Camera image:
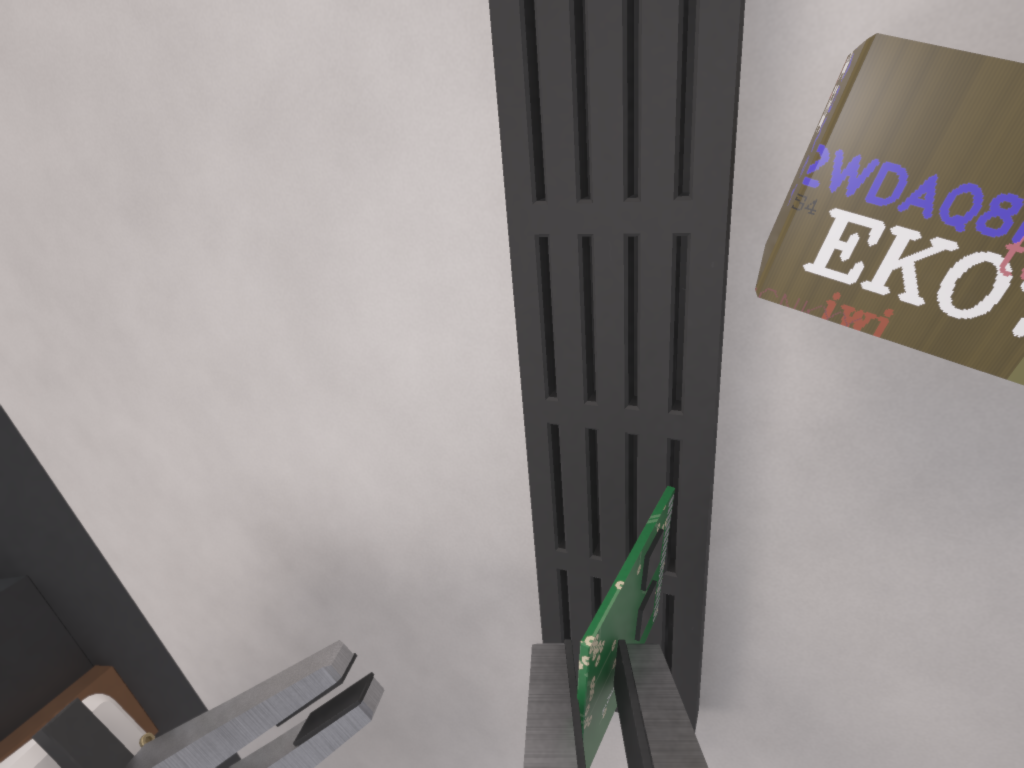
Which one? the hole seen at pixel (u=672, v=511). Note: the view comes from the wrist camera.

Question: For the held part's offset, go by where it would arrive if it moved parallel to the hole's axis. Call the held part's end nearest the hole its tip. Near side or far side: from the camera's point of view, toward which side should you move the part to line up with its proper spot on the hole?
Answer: Near side
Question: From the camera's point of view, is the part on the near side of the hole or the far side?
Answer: The far side.
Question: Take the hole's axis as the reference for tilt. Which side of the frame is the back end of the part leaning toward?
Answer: Left
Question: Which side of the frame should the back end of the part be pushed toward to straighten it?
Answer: Right
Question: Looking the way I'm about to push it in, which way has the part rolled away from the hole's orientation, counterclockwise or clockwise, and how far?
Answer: Clockwise, 5°.
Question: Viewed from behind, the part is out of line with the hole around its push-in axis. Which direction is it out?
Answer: Clockwise
